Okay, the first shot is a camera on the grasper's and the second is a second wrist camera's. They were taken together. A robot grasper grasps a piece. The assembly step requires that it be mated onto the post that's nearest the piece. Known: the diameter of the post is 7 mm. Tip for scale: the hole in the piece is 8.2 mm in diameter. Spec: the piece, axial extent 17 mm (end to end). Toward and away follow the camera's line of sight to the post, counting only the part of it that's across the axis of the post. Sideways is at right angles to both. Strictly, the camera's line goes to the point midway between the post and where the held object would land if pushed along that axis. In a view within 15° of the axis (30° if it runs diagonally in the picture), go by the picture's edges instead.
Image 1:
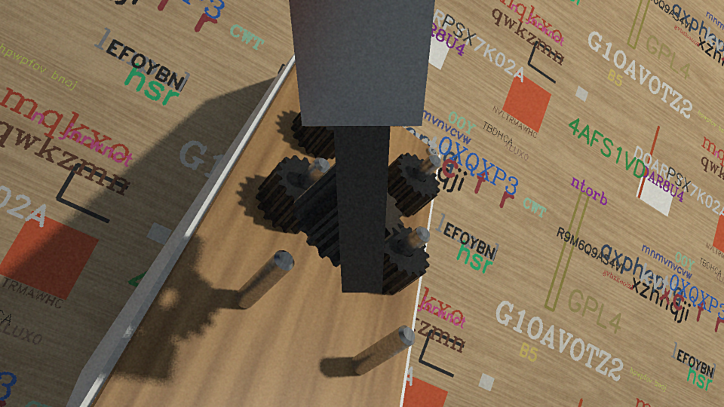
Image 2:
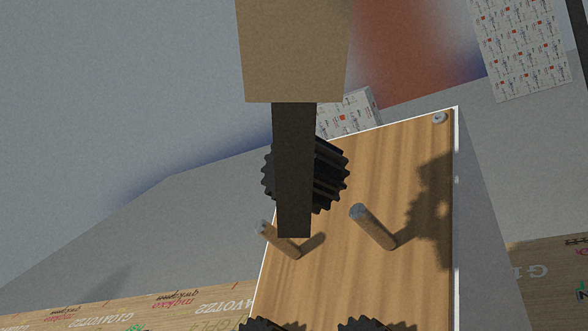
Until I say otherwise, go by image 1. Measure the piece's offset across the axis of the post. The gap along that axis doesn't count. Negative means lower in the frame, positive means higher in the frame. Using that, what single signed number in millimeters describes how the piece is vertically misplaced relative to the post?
-2.8 mm

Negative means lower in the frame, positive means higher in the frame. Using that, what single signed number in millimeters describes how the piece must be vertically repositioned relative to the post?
+2.8 mm

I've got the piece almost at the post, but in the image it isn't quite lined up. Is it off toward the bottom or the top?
bottom

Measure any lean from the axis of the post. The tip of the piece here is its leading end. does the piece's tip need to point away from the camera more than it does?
yes

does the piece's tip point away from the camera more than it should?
no

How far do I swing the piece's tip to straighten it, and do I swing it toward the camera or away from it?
14°, away from the camera
